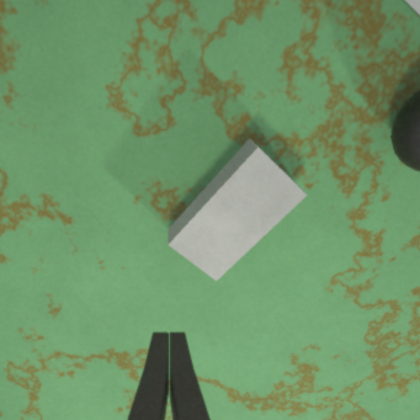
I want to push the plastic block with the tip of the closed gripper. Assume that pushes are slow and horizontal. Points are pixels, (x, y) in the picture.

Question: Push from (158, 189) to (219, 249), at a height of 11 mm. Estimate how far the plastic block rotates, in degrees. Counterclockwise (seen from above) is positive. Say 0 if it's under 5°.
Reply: 46
